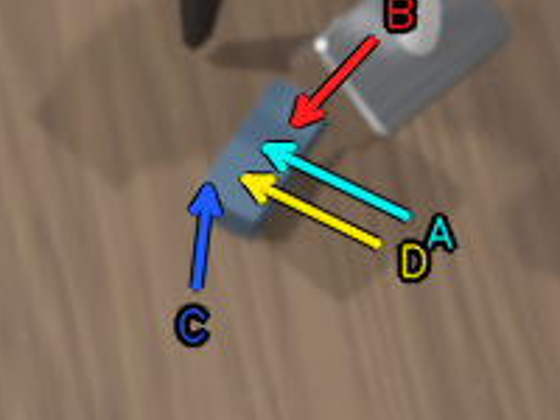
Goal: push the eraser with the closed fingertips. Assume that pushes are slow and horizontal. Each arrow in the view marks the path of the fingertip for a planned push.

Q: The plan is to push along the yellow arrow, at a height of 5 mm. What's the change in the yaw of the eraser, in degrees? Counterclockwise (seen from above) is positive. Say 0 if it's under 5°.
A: -26
